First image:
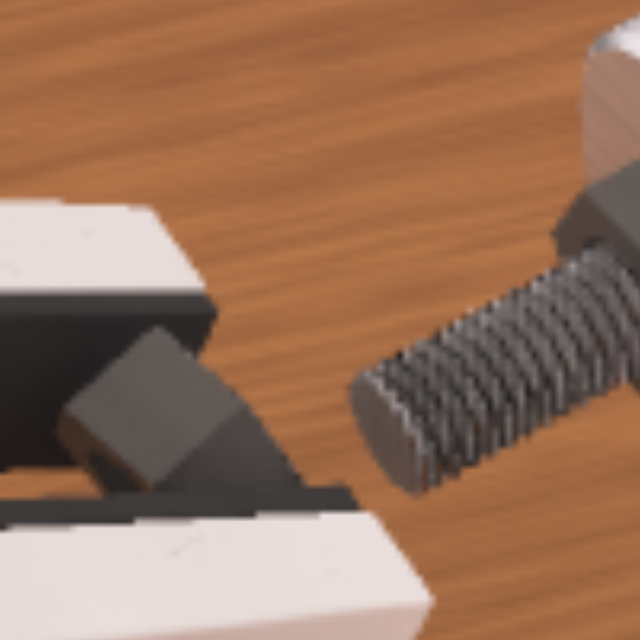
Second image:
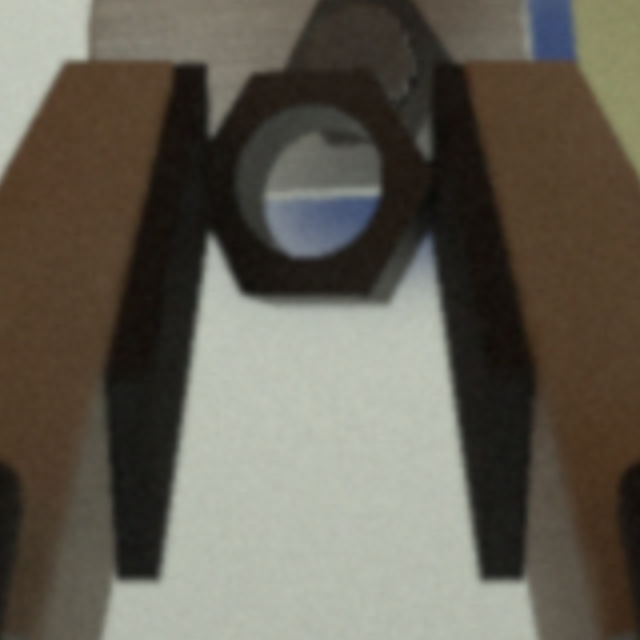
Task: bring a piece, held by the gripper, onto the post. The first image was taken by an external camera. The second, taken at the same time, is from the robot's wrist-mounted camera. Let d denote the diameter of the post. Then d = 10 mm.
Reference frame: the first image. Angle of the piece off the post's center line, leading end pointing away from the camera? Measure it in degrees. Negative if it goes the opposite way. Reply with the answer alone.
-5.4
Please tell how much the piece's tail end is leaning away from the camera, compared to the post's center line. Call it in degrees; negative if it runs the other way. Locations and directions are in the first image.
+5.4
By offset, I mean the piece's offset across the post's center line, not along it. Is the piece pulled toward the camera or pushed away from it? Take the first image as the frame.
pulled
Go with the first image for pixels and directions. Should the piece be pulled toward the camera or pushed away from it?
pushed
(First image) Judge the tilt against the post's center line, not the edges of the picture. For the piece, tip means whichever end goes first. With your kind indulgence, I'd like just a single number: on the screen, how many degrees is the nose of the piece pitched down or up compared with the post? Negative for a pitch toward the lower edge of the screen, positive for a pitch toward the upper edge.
+13.2°
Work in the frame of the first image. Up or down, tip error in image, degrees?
Up 13.2°
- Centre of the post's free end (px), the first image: (385, 437)
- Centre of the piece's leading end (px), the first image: (232, 426)
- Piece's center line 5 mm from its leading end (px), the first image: (178, 475)
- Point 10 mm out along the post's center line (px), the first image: (266, 502)
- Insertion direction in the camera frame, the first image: [0.81, -0.50, 0.30]
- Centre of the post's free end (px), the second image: (357, 57)
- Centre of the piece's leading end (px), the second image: (331, 197)
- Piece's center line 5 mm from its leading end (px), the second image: (318, 186)
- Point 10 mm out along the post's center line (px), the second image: (351, 51)
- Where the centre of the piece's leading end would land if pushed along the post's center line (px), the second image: (341, 188)
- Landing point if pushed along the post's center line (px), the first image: (388, 342)
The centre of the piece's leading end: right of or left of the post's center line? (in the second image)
Left
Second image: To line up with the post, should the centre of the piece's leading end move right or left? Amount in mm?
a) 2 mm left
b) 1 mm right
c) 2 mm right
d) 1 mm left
c
